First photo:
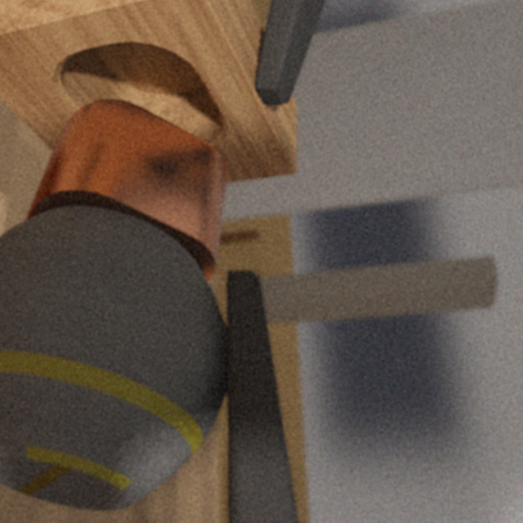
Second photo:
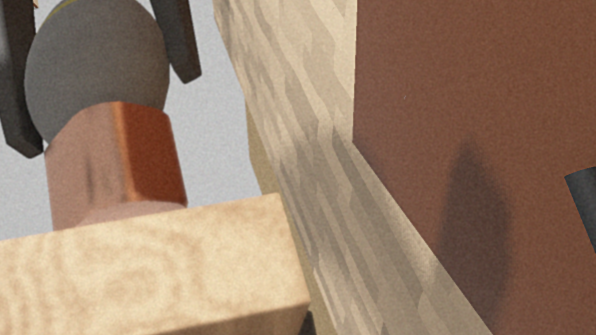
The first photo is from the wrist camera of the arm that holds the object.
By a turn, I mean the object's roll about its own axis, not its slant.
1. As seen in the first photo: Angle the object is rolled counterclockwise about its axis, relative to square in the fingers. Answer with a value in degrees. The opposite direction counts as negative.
-32.4
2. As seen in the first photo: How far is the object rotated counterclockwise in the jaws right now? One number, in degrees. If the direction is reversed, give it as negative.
-32.4
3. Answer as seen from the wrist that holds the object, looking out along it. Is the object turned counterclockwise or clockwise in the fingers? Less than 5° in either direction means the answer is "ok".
Clockwise
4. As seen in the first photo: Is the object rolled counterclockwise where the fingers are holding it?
No
